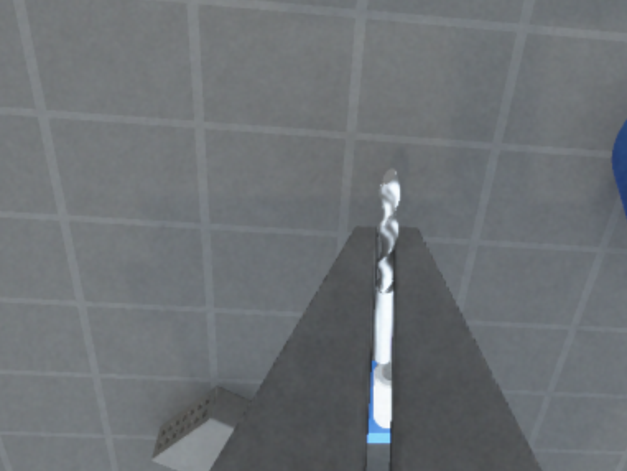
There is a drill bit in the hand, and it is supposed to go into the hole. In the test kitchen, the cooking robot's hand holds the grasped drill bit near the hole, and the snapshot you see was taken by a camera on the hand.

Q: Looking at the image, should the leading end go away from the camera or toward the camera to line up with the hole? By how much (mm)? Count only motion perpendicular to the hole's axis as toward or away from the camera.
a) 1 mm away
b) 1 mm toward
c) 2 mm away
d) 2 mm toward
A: c

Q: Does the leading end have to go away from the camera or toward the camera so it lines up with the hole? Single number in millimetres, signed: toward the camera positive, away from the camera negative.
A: -2
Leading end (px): [382, 356]
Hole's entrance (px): [391, 371]
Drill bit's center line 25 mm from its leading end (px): [385, 275]
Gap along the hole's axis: 9 mm
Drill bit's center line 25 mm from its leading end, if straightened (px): [385, 275]
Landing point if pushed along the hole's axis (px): [381, 381]
